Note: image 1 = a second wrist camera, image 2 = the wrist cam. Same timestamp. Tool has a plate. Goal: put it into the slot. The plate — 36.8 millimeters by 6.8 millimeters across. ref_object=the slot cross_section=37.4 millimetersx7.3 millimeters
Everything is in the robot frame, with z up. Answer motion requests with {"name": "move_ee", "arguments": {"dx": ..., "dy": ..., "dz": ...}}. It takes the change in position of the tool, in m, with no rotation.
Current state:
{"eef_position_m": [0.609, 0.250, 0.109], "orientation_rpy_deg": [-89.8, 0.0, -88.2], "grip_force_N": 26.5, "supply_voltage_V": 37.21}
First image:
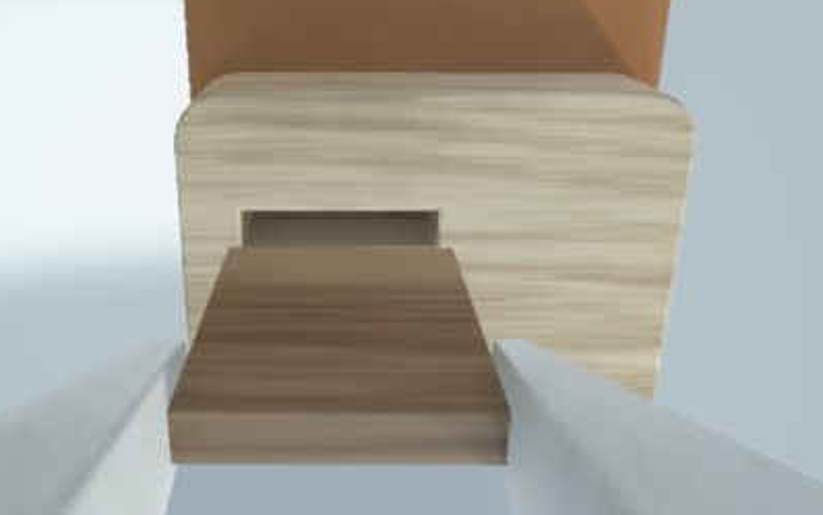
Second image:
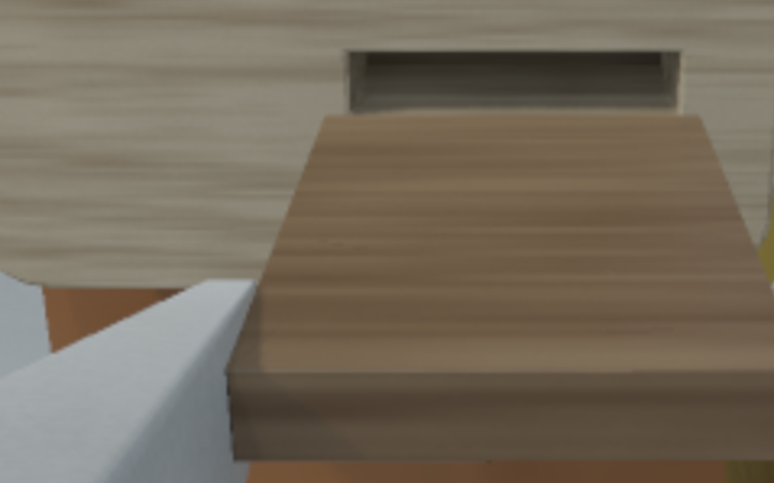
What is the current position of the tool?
[0.609, 0.250, 0.109]
